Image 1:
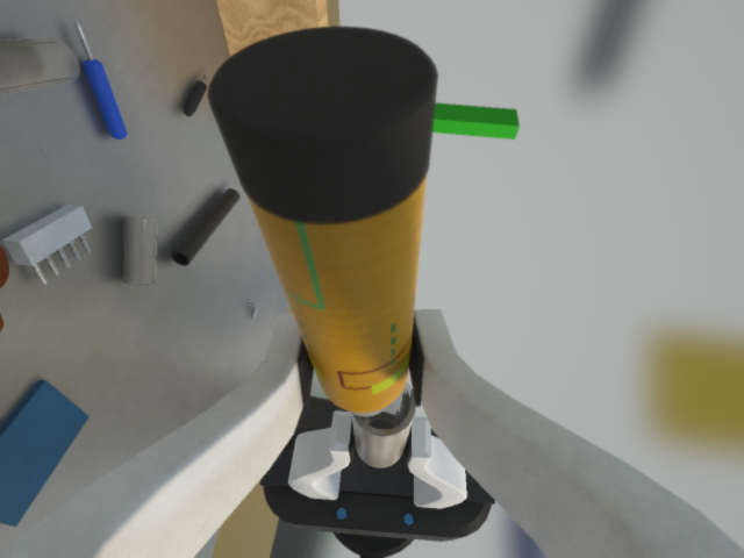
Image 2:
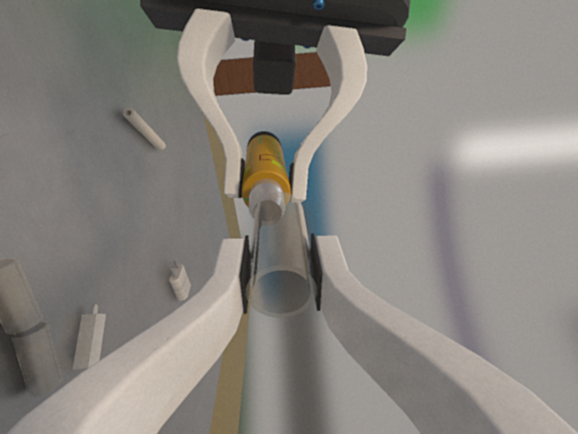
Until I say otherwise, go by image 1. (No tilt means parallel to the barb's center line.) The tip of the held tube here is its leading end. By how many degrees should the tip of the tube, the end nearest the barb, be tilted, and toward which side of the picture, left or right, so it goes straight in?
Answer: 2° to the left
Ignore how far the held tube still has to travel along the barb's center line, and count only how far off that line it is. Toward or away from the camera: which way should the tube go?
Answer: Away from the camera
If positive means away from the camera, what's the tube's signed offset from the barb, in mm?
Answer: -1.9 mm
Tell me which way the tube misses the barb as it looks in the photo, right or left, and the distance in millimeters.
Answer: Right, 4.7 millimeters
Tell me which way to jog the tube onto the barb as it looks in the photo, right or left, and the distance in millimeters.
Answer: Left, 4.7 millimeters
